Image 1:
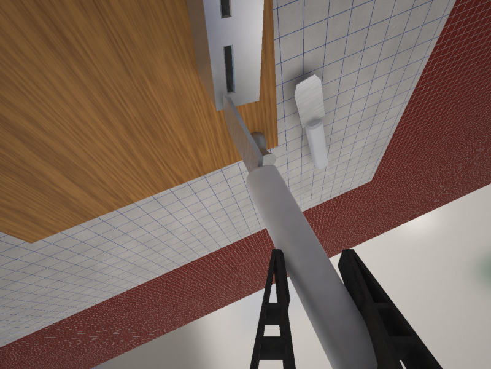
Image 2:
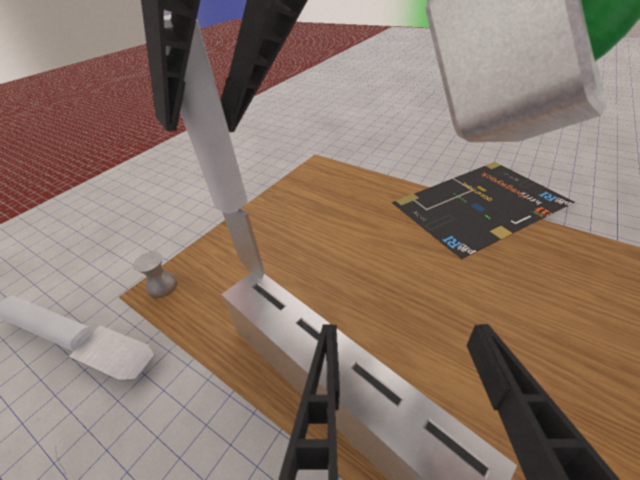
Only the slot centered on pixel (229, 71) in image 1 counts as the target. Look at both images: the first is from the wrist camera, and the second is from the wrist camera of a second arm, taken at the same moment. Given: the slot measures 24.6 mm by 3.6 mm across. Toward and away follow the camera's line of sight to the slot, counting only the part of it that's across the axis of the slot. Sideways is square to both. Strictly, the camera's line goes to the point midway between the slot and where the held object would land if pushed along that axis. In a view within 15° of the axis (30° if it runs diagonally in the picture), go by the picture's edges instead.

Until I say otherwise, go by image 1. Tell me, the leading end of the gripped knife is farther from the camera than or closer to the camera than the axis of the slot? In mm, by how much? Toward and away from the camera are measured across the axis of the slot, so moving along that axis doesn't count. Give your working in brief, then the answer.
Image 1: tip at [224, 106], slot at [229, 71]
Image 2: tip at [253, 273], slot at [268, 296]
Let g be the gap along the axis, d the offset away from image 1's camera, and s the offset to the right in image 1
s ≈ -11.5 mm
In image 1 it looks 13.2 mm out along the axis: 0.57 g + 0.82 d + 0.06 s = 13.2
In image 2 it looks -4.9 mm across the axis (right is positive): -0.77 d - 0.63 s = -4.9
Solving: g = 1.7 mm, d = 15.8 mm
=> farther, 15.8 mm
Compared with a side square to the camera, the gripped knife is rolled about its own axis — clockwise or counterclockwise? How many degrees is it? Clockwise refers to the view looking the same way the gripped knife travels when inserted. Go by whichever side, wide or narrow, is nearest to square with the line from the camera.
clockwise, 18°
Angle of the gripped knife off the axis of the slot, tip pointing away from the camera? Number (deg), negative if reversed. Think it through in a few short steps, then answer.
Tip at [224, 106]
50 mm back along its center line: [259, 174]
If it were straight, that would be at [259, 172]
The difference has a component of 1.7 px farther from the camera
At about 1.2 px/mm, that's 1.7 / 1.2 = 1.4 mm
Its tail end leans asin(1.4 / 50) = 2° that way, so its tip points closer to the camera
=> -2
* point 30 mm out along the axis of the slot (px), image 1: [251, 107]
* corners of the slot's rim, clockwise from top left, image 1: [224, 47], [231, 46], [234, 92], [227, 93]
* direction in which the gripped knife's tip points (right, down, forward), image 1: [-0.37, -0.78, 0.51]
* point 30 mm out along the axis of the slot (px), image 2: [258, 259]
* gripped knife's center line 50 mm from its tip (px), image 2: [232, 205]
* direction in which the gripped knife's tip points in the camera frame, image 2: [0.09, 0.75, 0.66]
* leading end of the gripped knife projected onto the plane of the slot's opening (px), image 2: [254, 275]
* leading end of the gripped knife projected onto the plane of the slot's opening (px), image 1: [223, 104]
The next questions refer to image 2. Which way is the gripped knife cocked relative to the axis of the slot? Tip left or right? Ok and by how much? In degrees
right, 1°
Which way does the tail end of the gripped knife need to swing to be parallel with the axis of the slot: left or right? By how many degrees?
right, 1°
